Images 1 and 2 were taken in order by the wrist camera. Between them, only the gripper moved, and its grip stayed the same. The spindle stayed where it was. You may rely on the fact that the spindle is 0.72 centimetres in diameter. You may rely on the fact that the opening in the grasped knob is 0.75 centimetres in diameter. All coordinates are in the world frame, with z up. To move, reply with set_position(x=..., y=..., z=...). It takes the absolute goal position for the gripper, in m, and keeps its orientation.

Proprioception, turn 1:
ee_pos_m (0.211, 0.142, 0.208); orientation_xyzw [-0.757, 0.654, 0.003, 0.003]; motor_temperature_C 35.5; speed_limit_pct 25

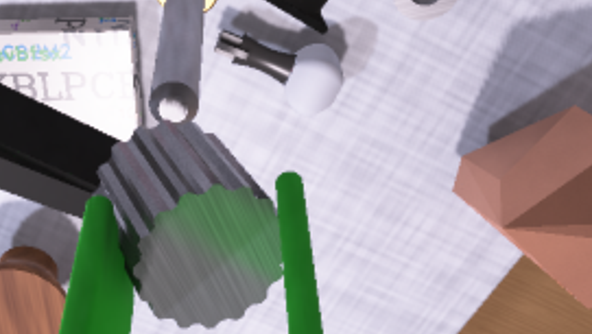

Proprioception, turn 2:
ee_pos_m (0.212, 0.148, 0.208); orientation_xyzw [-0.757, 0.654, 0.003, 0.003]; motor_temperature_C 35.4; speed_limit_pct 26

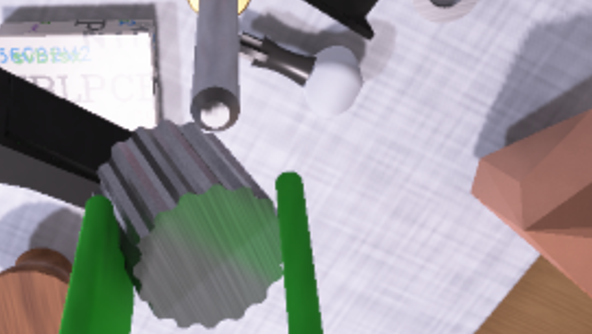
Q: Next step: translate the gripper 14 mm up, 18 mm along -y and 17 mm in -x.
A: set_position(x=0.195, y=0.130, z=0.222)
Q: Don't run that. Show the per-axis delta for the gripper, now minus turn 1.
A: (0.001, 0.006, 0.000)
